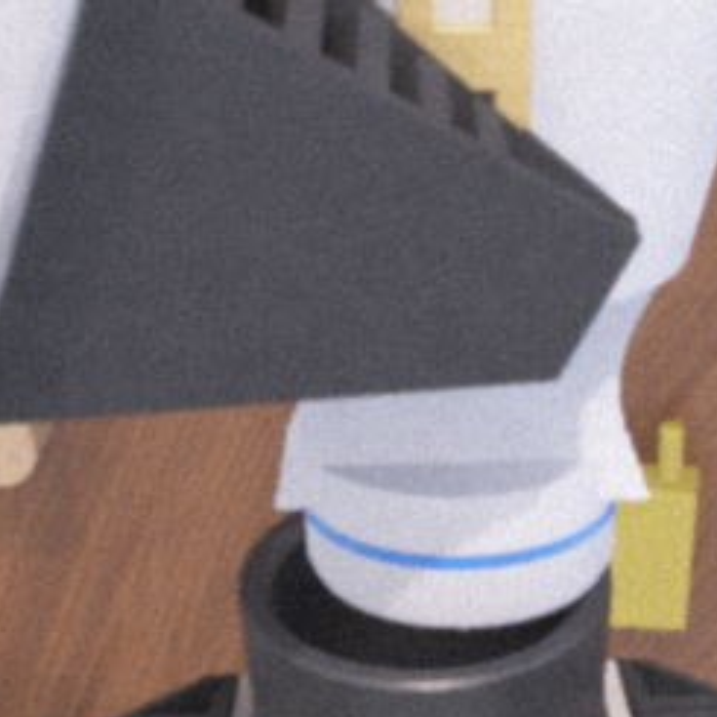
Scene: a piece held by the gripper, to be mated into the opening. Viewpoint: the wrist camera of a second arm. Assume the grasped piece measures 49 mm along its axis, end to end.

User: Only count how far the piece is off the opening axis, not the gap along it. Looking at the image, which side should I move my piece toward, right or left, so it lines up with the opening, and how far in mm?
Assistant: Left, 3.0 mm

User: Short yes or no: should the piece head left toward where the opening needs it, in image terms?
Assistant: Yes

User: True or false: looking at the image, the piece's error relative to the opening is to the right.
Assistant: True

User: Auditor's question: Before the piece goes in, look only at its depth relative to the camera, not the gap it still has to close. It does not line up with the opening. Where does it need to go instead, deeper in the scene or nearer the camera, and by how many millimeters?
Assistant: Nearer the camera, 1.1 mm

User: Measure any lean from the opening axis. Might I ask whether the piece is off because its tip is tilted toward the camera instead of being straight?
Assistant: Yes

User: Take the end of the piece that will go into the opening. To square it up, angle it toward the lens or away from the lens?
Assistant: Away from the lens

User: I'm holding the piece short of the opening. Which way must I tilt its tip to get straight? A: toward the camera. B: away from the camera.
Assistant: B
